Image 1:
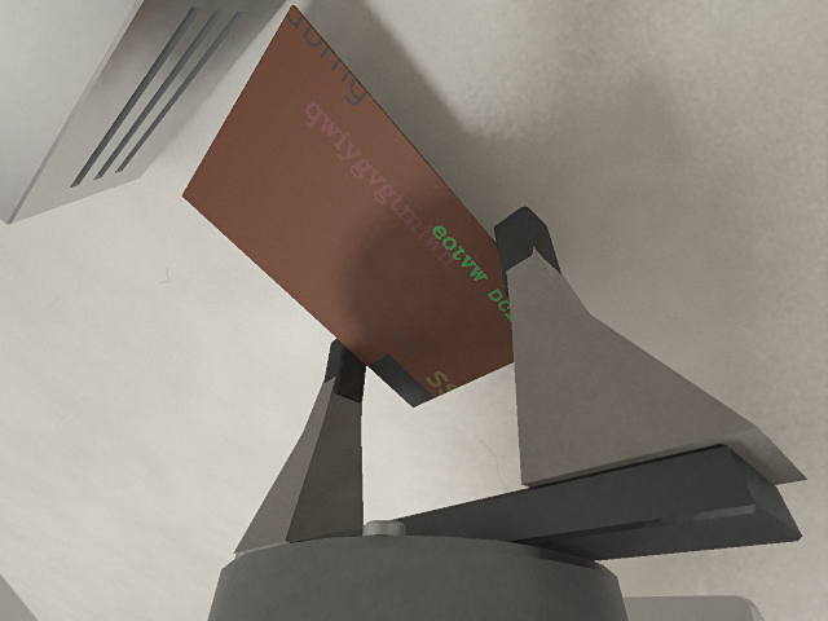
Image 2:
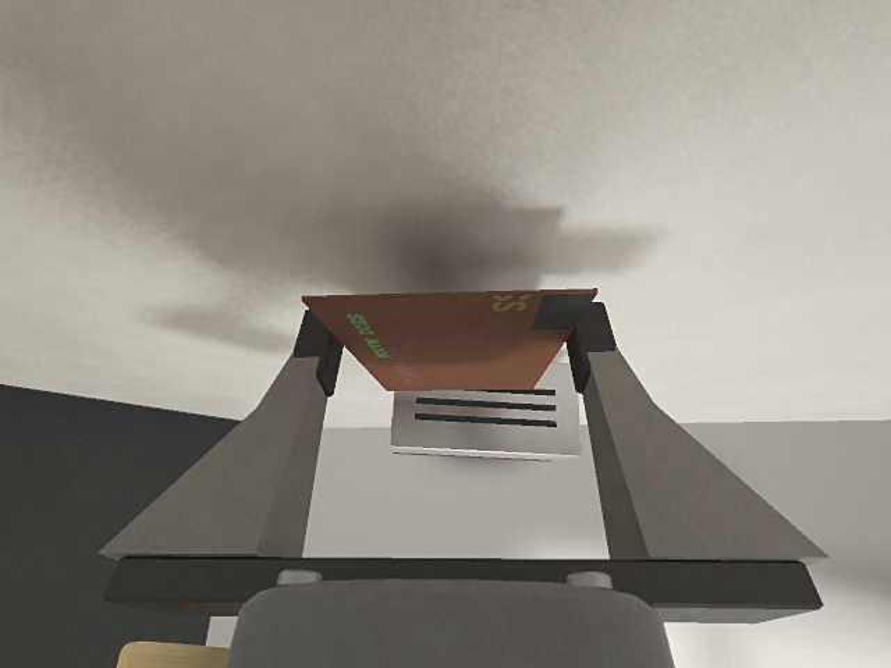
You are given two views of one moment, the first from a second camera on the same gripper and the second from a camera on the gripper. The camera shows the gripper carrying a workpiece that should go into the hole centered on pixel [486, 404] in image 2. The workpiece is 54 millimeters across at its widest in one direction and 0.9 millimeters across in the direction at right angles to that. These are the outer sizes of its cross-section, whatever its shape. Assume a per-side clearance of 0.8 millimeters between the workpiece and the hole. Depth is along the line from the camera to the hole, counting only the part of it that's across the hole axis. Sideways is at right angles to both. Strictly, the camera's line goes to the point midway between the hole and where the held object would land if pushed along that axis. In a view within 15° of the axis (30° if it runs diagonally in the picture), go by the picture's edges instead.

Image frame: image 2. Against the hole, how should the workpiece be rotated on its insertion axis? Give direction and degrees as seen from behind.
Clockwise 3°

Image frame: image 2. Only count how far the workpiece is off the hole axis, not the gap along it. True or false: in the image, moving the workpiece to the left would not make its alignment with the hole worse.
False

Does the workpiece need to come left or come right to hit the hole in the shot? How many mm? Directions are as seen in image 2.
Right, 12.0 mm

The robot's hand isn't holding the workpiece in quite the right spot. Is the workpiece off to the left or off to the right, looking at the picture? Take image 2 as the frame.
It's off to the left.

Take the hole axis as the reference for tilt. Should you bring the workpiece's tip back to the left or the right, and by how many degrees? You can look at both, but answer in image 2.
The left, 8°

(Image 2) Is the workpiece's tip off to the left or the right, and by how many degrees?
The right, 8°

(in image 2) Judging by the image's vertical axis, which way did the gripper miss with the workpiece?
Up
